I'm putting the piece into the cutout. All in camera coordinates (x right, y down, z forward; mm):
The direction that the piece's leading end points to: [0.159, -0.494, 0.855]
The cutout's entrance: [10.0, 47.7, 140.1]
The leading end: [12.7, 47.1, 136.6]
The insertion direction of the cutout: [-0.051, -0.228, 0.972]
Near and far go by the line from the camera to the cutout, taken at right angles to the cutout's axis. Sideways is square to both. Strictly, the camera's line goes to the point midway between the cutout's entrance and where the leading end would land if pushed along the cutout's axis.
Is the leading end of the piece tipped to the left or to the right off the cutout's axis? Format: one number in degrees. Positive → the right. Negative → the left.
15
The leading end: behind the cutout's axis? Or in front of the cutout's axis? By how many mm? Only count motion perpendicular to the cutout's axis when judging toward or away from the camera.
1 mm in front
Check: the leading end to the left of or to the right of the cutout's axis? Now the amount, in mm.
3 mm right
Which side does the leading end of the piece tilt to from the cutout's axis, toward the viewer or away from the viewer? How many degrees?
14° toward
